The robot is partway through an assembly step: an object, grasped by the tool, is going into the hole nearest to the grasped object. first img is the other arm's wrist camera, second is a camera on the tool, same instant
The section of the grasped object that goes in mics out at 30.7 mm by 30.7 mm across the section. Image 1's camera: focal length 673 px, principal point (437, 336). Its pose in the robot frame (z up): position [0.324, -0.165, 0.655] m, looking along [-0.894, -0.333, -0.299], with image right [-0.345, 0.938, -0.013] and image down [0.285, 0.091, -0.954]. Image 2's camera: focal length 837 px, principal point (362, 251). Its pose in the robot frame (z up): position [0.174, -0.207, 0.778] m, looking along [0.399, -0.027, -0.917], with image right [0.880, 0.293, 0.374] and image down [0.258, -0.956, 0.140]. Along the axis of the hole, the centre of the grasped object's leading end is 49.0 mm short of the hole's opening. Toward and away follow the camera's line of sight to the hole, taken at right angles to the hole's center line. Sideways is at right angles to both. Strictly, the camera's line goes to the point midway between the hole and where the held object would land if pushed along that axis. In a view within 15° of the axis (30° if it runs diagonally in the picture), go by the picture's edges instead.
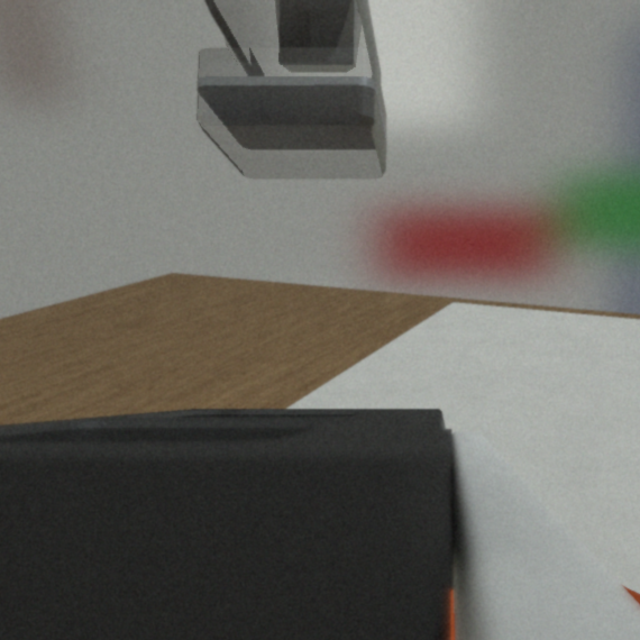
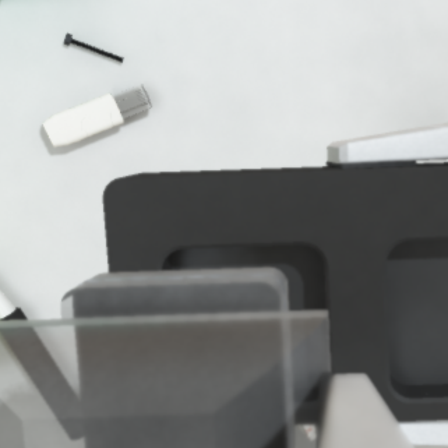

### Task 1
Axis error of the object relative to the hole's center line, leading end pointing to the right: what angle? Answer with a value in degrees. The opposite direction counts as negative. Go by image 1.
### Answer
0
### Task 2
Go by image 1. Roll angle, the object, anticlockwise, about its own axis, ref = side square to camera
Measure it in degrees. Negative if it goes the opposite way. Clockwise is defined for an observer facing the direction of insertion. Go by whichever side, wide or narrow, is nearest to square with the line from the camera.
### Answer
-12
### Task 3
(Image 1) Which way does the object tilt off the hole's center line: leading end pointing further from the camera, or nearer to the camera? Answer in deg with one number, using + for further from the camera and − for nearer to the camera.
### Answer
0
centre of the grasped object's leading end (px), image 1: (301, 155)
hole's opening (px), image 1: (262, 413)
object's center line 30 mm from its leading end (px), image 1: (303, 5)
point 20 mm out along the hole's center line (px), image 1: (264, 305)
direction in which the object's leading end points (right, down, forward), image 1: [0.00, 1.00, -0.08]
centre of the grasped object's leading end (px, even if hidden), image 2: (194, 364)
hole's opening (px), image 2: (245, 327)
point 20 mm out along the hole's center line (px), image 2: (231, 352)
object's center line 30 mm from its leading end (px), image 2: (146, 435)
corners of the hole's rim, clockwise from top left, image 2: (159, 250), (323, 244), (329, 402), (170, 408)
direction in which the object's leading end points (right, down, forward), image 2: [0.00, -0.15, 0.99]
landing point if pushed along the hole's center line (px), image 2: (239, 299)
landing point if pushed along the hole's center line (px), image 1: (297, 412)
